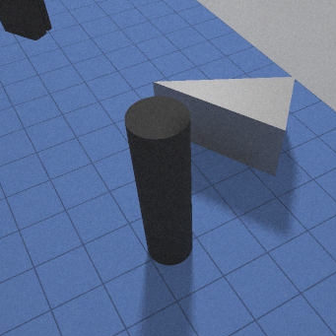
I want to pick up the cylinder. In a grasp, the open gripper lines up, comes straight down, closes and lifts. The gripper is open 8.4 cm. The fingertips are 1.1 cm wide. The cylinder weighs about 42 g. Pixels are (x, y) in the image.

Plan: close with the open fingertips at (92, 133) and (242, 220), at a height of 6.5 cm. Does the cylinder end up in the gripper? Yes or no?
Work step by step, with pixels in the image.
Way in: clear.
The fingers overlap it by 2.7 cm from their tips.
Width at the pads: 2.5 cm
Once gripped, the pads press on it head-on.
Weight: about 42 g
Center of mass: (164, 193), 0.4 cm horizontally from the middle of where it's gripped
The pads can hold that.
Answer: Yes
